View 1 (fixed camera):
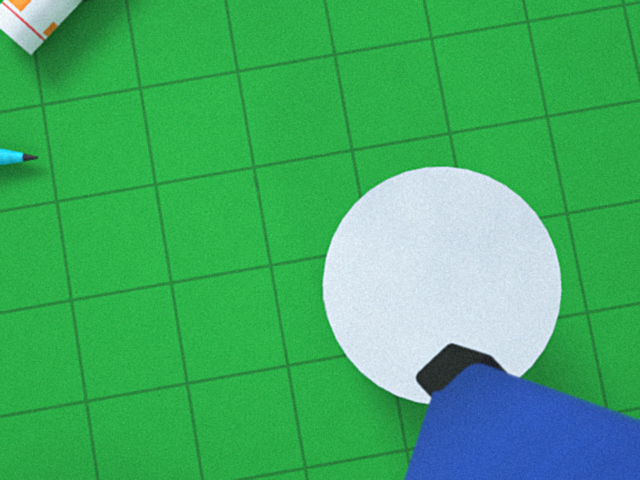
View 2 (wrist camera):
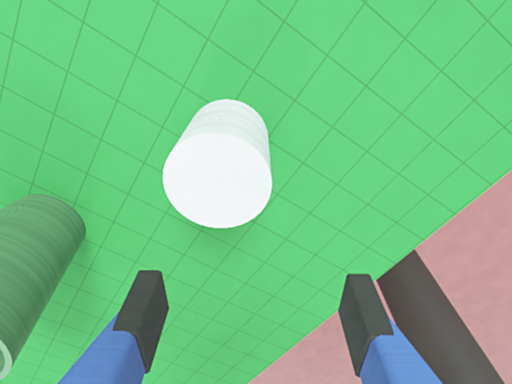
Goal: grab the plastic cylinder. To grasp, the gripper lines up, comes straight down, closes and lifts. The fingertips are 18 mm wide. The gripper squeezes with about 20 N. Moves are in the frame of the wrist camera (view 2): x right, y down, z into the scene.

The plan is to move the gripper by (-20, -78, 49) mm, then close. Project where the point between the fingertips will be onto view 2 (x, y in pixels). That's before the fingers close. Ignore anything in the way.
(217, 114)

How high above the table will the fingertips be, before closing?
39 mm

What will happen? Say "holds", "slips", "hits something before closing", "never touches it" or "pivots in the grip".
slips
